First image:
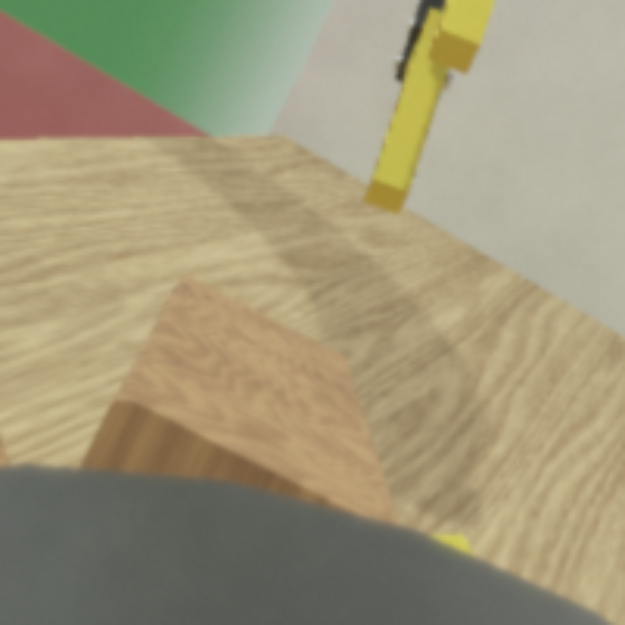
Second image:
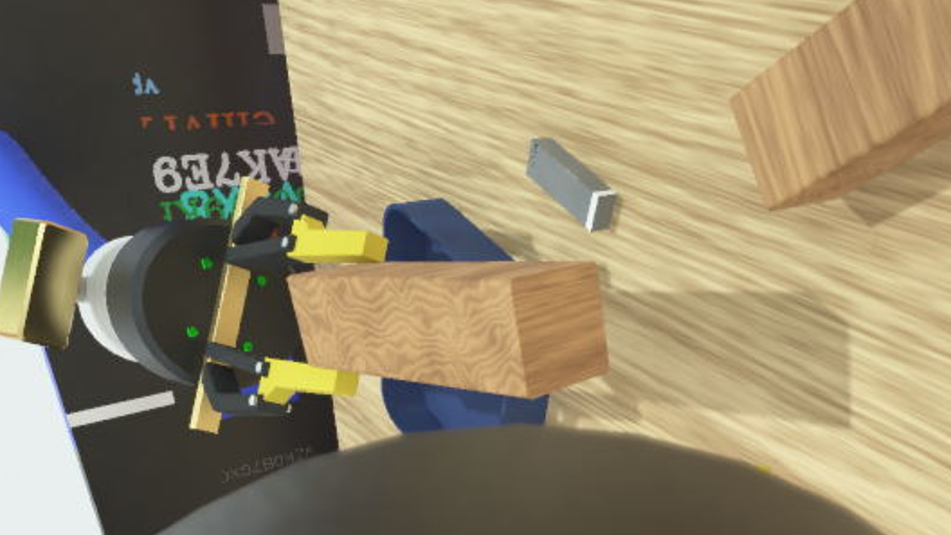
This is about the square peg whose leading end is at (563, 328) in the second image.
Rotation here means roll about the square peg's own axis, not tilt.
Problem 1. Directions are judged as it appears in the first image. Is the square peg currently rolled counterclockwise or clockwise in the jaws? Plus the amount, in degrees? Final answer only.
clockwise, 27 degrees
